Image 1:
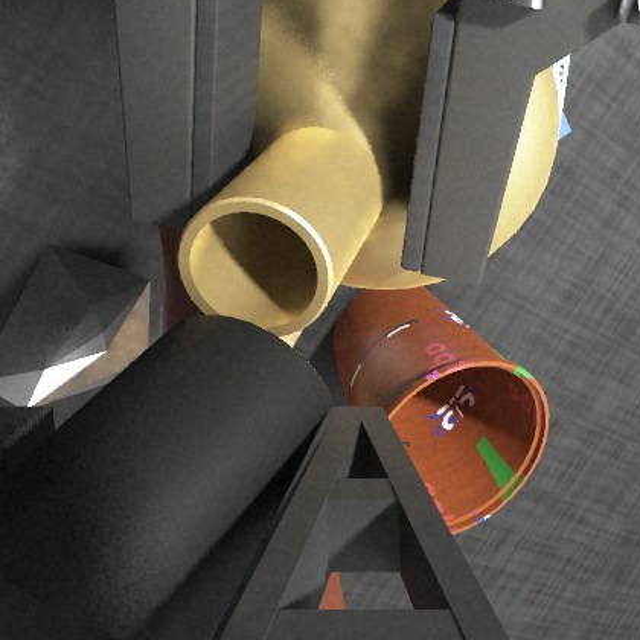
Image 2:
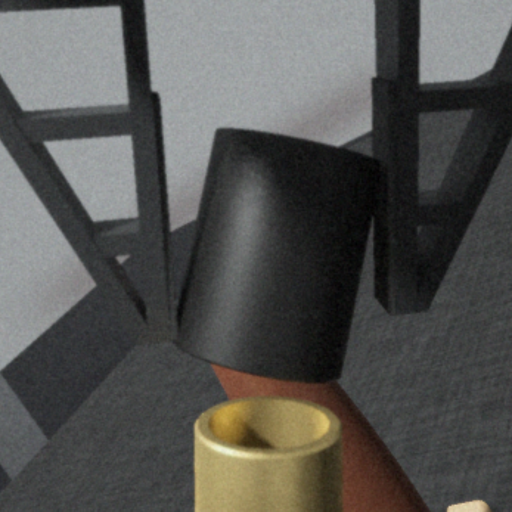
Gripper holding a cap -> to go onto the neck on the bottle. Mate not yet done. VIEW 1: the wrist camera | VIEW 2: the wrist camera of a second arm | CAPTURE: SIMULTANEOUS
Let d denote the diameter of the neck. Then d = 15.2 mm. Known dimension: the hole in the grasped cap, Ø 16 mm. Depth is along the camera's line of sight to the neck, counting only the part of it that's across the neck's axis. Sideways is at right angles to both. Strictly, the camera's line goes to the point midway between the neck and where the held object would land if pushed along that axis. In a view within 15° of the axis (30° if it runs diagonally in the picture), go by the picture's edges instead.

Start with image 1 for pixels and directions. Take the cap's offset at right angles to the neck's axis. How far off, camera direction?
10.9 mm too far from the camera.
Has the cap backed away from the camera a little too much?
Yes
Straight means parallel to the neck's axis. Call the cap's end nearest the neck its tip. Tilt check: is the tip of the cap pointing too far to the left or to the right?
right
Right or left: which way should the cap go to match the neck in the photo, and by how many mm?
Left, 6.9 mm
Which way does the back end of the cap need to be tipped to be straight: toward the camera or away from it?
The back end needs to be tipped toward the camera.
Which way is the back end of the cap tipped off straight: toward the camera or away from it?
The back end is tipped away from the camera.
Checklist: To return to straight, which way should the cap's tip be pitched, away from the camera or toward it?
The tip should be pitched 12° away from the camera.
